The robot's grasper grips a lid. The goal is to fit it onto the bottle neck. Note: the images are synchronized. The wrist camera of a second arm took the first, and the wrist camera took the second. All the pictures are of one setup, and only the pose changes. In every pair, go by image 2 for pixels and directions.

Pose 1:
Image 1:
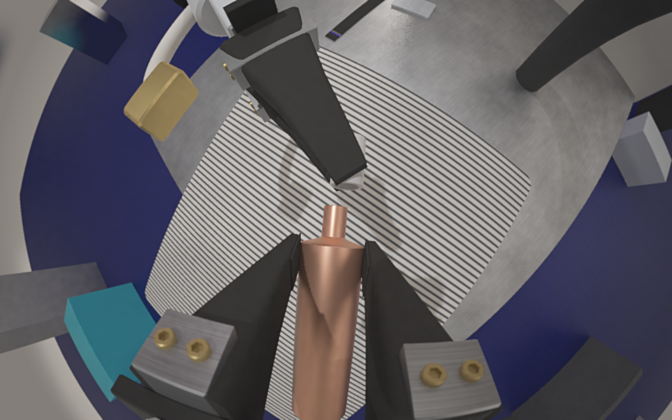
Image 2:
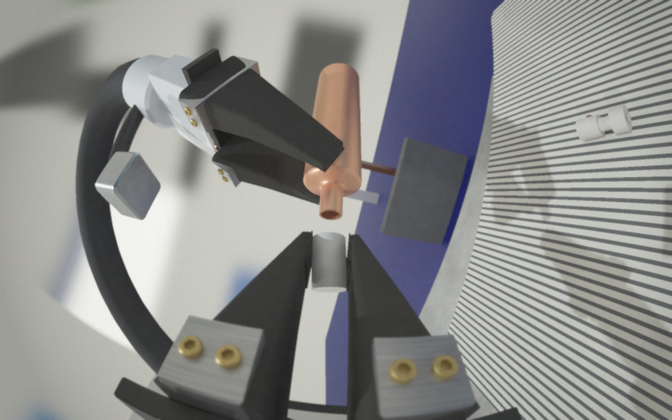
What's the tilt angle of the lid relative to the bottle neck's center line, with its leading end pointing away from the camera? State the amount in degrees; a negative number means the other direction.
0
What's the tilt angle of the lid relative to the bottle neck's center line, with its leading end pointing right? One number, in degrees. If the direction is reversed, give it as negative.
-3
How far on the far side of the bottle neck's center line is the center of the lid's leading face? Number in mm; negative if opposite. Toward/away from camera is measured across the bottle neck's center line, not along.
4
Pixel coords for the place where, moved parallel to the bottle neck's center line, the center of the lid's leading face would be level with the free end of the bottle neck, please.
(329, 218)

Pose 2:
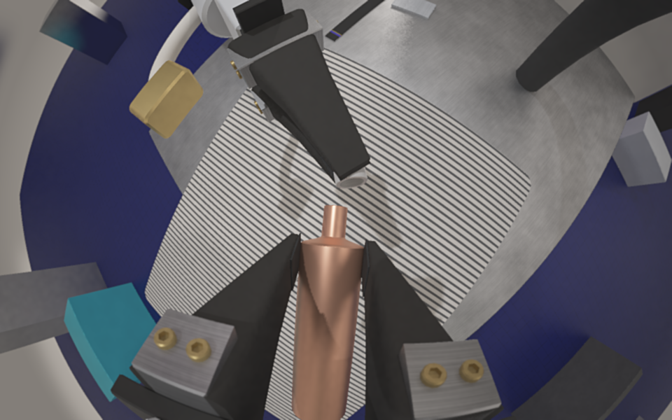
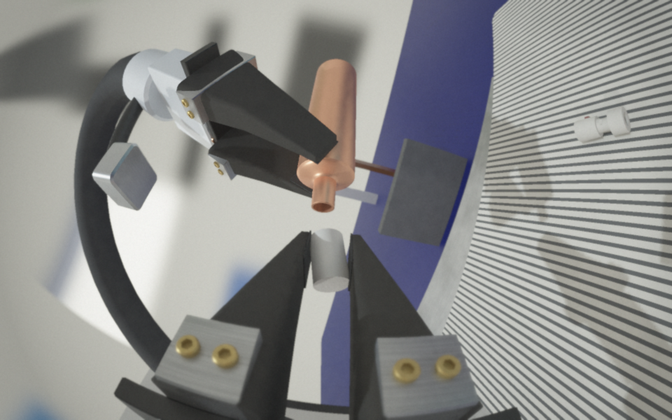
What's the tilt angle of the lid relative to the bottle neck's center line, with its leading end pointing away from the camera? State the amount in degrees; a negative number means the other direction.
15
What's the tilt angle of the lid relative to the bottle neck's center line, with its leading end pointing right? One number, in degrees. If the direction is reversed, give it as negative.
-9
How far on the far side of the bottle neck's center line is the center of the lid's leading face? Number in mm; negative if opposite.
6
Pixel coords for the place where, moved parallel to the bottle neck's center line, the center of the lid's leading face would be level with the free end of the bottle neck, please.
(328, 214)

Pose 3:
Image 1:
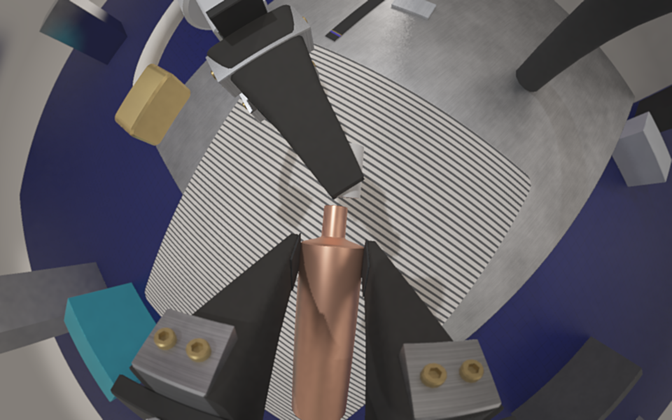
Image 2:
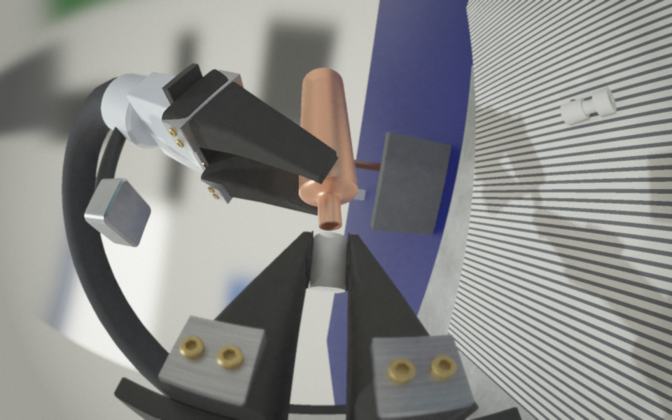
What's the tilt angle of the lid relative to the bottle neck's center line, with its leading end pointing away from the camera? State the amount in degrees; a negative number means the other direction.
0
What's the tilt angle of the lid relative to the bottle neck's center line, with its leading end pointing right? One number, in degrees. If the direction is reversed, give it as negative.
7
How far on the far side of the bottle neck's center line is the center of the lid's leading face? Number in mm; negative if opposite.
3
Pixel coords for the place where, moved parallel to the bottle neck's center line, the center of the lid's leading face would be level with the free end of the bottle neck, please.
(330, 229)

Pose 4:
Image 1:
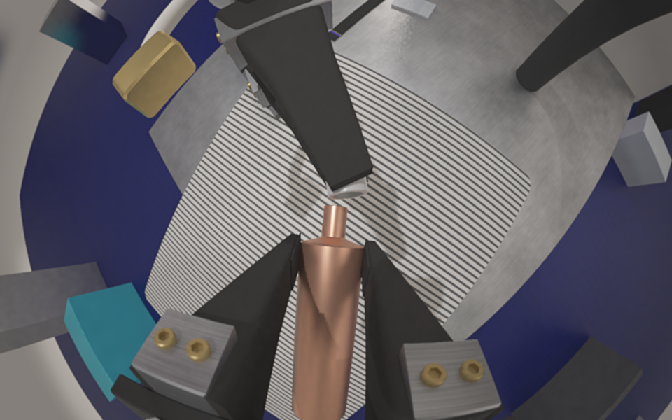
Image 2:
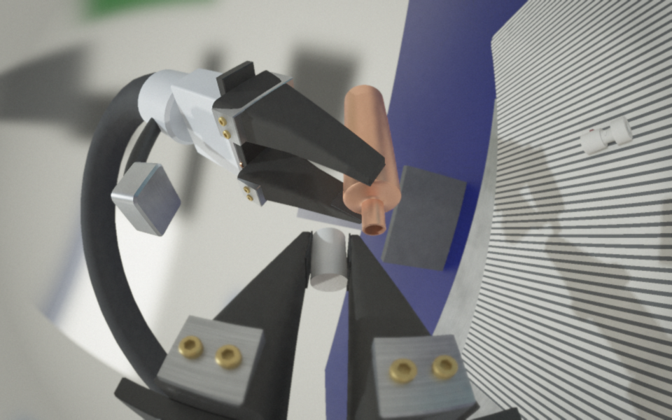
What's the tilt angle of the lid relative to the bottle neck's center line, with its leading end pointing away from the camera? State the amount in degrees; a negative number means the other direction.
12
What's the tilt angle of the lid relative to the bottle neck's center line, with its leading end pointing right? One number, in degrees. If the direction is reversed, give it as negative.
-4
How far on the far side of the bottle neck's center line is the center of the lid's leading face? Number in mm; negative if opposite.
3
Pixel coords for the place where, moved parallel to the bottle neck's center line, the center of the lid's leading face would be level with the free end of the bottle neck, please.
(328, 233)

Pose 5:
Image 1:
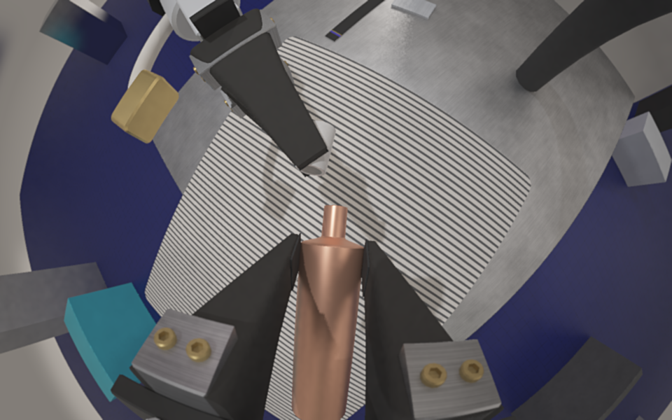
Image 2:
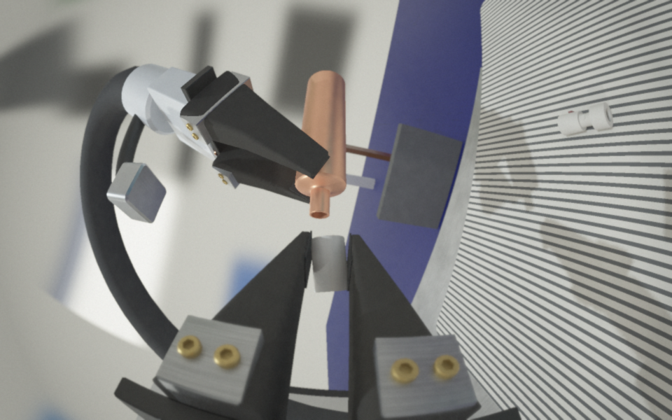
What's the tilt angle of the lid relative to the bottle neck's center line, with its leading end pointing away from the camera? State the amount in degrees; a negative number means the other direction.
-7
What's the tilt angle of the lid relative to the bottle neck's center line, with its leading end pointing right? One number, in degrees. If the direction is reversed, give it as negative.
-6
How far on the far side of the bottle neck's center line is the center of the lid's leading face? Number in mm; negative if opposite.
-14
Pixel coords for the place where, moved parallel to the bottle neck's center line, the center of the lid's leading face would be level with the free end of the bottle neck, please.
(328, 204)

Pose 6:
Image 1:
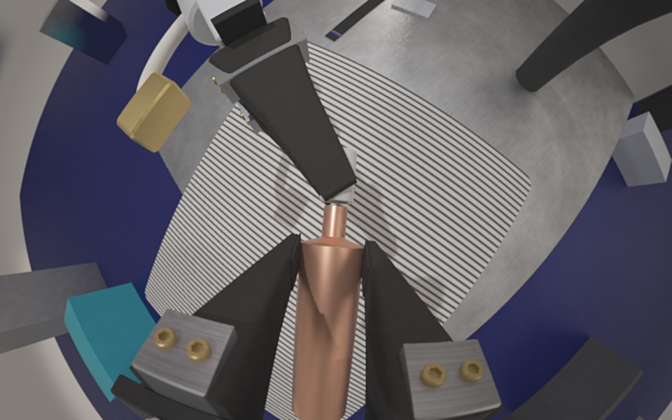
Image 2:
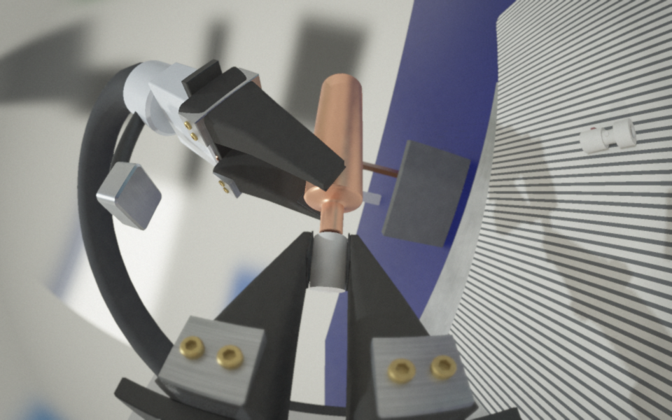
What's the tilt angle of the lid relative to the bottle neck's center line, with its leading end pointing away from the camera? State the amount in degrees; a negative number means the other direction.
0
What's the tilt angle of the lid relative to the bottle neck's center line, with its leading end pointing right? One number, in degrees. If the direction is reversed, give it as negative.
0
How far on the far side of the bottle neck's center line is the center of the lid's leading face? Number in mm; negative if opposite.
0
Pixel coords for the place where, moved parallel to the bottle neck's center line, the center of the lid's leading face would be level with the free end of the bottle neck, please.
(330, 233)
